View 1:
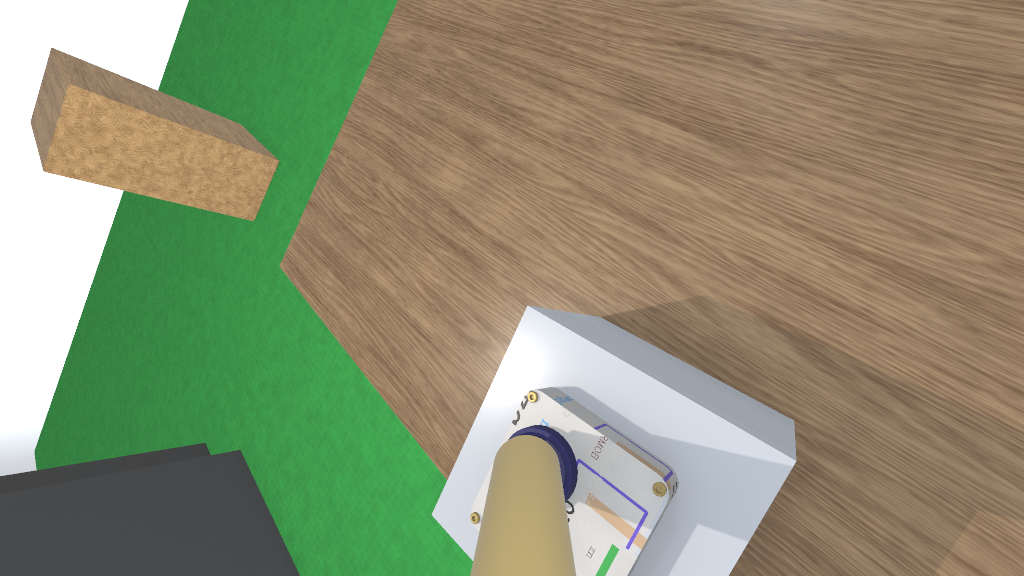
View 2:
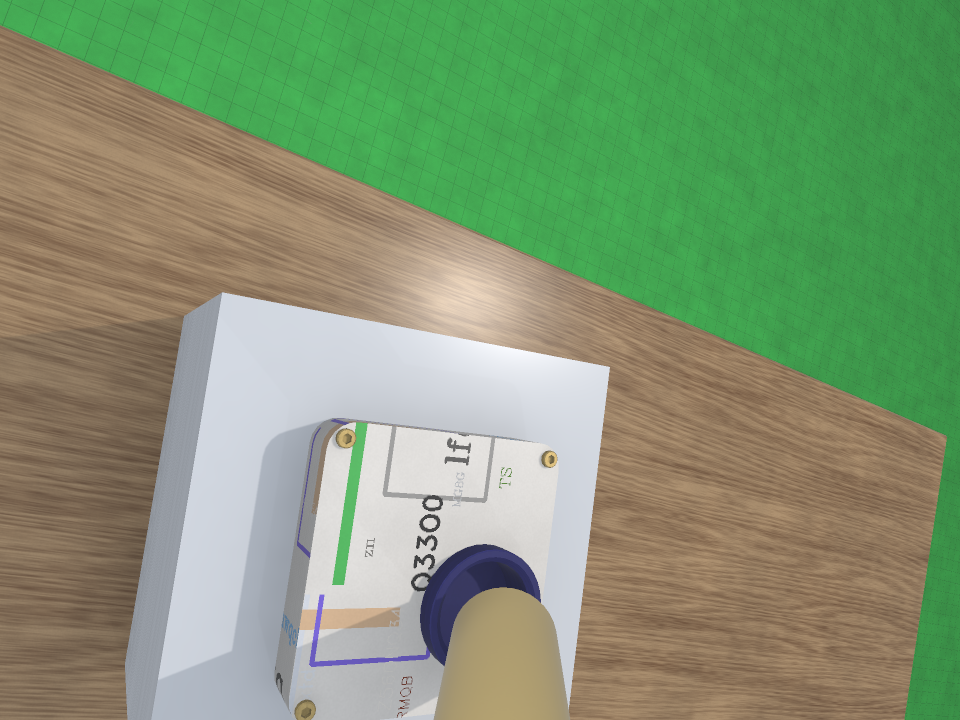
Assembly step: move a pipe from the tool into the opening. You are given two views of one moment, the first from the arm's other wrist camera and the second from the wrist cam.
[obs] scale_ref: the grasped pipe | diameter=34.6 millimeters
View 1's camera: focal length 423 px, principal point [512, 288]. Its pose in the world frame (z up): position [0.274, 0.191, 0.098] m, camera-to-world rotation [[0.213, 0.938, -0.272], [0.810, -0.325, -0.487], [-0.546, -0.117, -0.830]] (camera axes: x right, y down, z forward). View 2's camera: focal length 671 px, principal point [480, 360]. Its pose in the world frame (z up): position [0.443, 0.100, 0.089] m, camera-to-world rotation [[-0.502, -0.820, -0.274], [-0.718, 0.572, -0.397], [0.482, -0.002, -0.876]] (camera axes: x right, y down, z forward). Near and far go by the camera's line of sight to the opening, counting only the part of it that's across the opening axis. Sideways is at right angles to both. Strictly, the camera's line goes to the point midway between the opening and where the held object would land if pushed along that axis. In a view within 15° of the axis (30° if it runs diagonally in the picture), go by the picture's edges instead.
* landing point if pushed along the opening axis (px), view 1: [537, 462]
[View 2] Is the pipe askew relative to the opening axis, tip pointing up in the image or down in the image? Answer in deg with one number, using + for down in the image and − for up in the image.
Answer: -19.9
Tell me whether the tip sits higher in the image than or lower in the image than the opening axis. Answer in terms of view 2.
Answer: lower
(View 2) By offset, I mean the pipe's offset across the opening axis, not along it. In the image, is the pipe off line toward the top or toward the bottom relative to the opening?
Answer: Toward the bottom
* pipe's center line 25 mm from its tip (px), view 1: [525, 492]
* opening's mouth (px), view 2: [488, 614]
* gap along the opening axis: 12.0 mm
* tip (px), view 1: [526, 468]
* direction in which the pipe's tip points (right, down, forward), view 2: [0.05, -0.02, 1.00]
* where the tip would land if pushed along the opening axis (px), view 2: [486, 627]
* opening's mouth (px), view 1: [534, 469]
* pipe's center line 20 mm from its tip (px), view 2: [503, 669]
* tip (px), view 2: [504, 639]
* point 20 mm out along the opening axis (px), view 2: [519, 635]
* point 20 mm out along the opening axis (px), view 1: [514, 478]
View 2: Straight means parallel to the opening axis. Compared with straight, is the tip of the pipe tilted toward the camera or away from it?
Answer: The tip is tilted 25.0° away from the camera.
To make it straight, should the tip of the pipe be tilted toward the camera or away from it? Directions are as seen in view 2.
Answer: The tip should be tilted 25.0° toward the camera.
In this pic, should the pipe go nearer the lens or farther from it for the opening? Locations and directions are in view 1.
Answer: Farther
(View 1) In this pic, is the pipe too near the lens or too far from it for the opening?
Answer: Too near
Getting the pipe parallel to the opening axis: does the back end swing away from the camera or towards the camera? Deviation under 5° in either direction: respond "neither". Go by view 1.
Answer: away
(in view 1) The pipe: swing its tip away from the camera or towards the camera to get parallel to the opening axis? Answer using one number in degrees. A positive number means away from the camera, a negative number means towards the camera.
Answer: -23.2
